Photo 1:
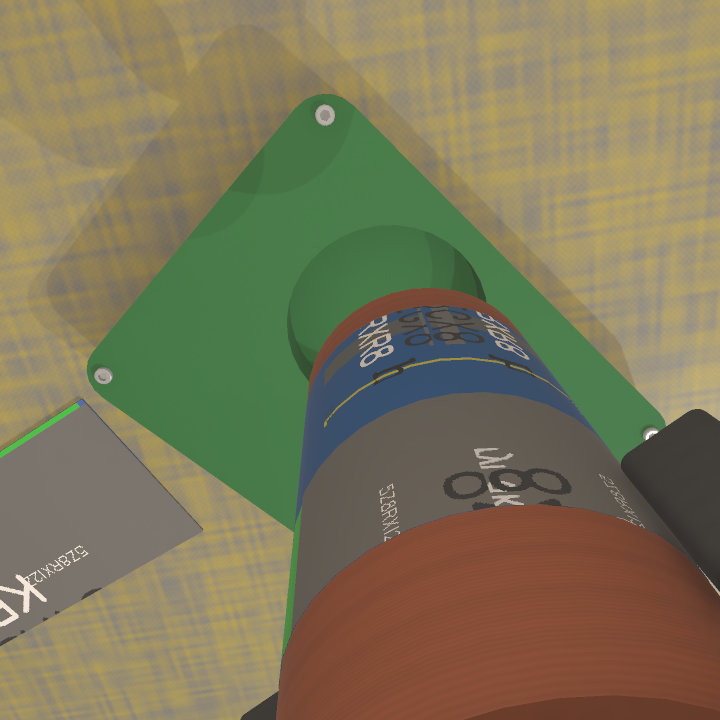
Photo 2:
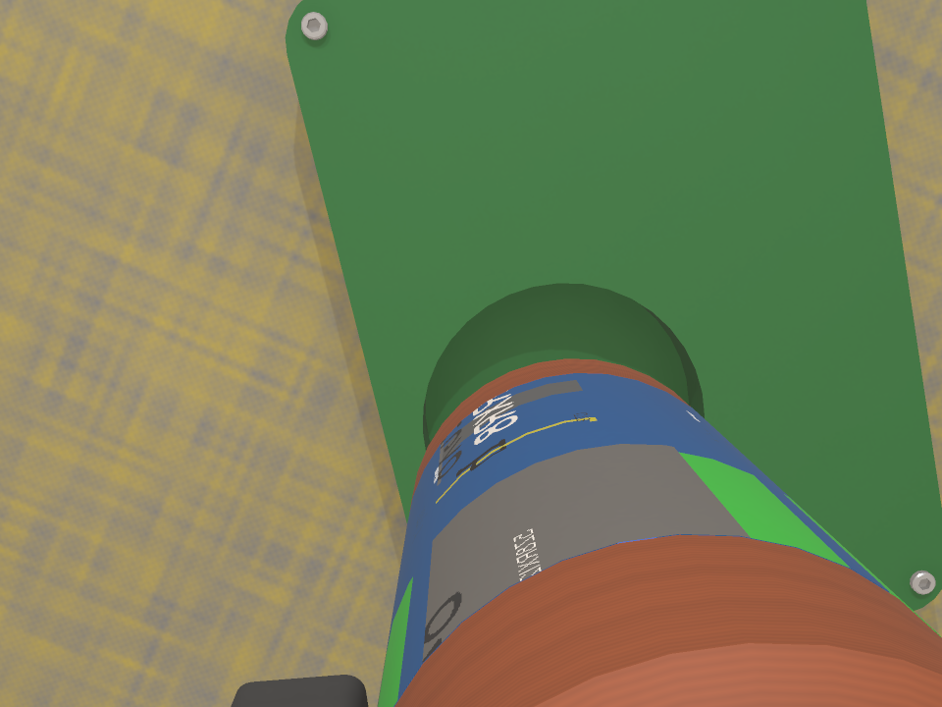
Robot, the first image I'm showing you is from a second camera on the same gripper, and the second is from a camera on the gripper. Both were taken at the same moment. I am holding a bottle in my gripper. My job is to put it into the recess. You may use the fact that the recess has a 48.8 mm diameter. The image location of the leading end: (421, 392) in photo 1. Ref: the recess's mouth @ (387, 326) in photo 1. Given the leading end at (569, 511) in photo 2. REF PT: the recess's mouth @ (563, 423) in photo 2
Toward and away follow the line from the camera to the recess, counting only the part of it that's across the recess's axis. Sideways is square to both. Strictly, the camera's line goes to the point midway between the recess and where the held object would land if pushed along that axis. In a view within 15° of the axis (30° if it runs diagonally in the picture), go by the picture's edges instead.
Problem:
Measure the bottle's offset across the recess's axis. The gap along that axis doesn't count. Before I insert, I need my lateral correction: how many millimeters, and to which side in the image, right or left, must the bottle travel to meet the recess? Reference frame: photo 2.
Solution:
3.7 mm, right

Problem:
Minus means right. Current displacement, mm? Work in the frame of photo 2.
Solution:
3.7 mm

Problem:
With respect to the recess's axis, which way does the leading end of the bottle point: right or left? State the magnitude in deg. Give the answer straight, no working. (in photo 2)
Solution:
0 degrees
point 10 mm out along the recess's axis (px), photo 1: (391, 341)
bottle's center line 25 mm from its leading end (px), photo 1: (442, 471)
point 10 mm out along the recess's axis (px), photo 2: (570, 439)
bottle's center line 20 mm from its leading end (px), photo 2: (592, 576)
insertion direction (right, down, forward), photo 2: [-0.01, -0.17, 0.99]
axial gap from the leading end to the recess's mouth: 42.2 mm
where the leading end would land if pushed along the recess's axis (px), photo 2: (542, 427)
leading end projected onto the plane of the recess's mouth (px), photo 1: (399, 315)

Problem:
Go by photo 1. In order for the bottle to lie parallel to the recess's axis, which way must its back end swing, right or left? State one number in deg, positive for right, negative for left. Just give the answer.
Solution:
0
